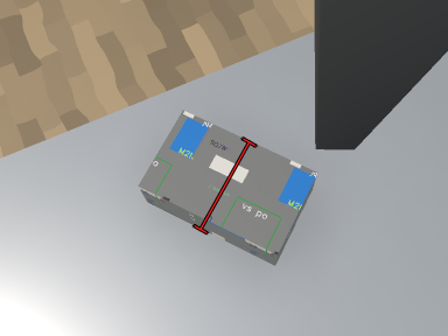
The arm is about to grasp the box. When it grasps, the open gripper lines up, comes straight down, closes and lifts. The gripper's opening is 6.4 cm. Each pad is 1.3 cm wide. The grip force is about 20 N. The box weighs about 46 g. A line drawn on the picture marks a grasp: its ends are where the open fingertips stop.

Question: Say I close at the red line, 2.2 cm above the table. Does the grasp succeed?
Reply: Yes
